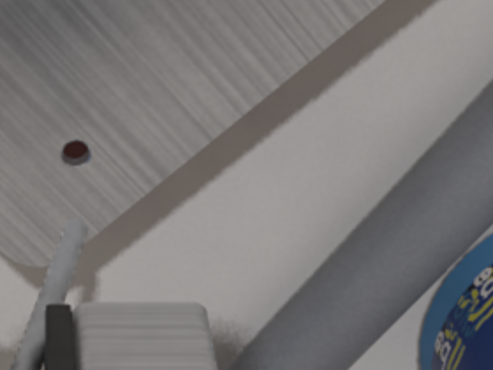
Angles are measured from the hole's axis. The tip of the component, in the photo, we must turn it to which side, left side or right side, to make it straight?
left
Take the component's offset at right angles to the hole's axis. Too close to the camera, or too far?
Too far.
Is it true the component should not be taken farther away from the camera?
Yes
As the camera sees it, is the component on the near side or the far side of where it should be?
the far side
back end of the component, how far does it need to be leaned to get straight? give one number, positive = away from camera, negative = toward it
+7°
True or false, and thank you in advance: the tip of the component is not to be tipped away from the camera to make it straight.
True
